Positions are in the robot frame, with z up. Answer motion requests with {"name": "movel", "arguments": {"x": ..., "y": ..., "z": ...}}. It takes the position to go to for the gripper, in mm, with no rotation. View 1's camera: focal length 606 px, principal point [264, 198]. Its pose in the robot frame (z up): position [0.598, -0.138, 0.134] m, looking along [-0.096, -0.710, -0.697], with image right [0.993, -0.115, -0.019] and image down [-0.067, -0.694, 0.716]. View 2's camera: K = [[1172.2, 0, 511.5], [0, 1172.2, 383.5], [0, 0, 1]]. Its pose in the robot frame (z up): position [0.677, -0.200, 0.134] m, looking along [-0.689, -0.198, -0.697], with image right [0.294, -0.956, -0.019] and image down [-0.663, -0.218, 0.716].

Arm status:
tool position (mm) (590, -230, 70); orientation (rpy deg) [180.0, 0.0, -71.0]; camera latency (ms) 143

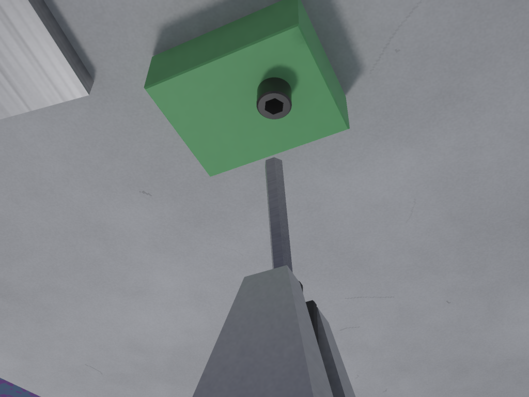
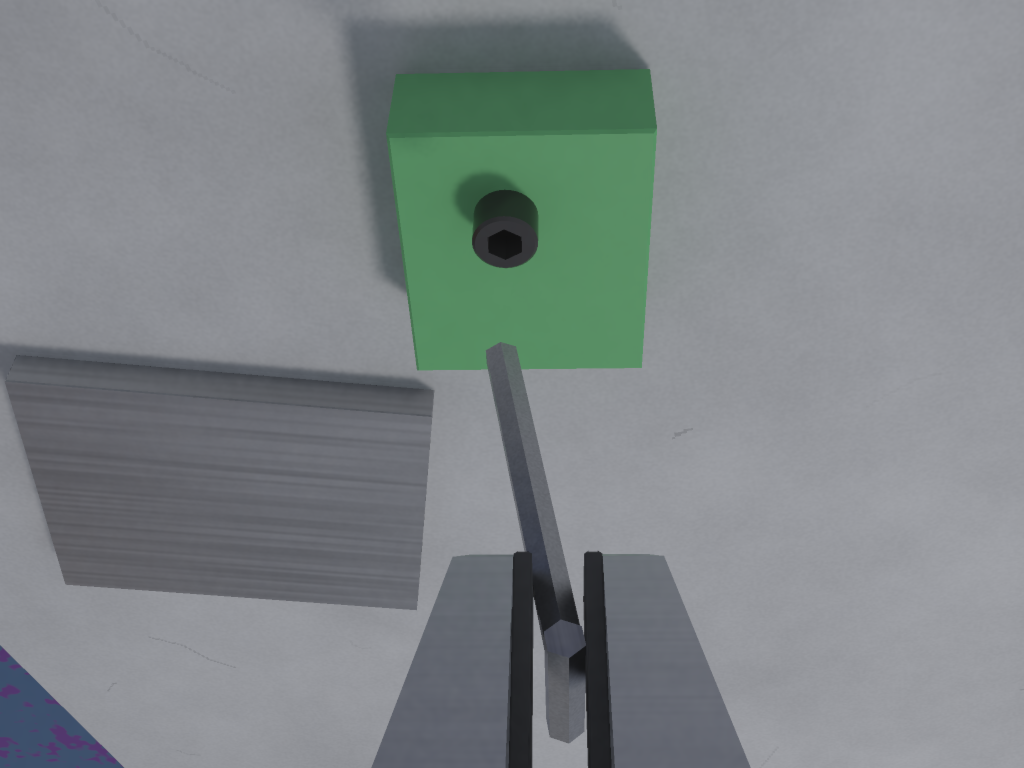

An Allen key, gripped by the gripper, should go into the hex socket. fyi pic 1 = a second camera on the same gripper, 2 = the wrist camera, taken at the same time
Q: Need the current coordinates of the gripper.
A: (590, -230, 70)
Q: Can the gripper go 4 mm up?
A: {"name": "movel", "arguments": {"x": 590, "y": -230, "z": 74}}
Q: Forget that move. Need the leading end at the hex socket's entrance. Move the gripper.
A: {"name": "movel", "arguments": {"x": 590, "y": -230, "z": 51}}
